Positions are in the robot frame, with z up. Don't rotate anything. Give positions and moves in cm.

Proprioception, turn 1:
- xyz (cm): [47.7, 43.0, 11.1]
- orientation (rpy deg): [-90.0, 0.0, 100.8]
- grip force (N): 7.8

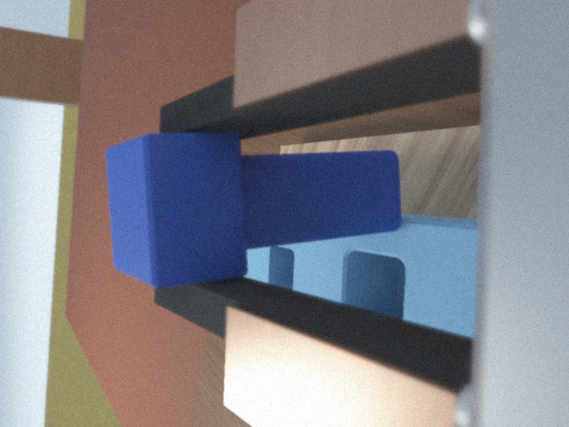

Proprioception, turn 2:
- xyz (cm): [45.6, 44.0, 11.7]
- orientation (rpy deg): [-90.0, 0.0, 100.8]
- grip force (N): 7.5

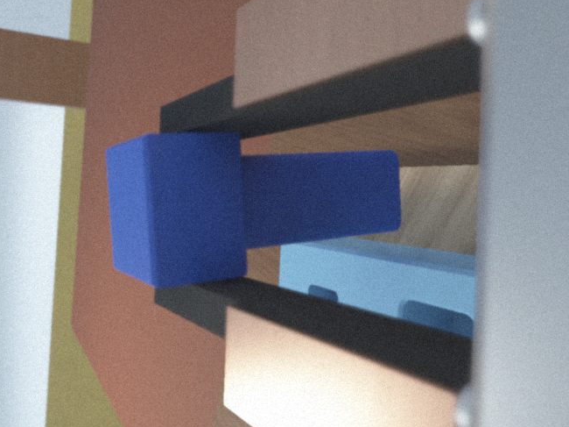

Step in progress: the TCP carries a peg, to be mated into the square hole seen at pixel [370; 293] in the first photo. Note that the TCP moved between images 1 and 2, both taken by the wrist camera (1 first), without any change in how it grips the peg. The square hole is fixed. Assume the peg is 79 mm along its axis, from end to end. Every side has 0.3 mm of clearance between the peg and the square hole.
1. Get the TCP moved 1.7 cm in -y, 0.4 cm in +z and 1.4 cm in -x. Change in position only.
[-1.4, -1.7, 0.4]
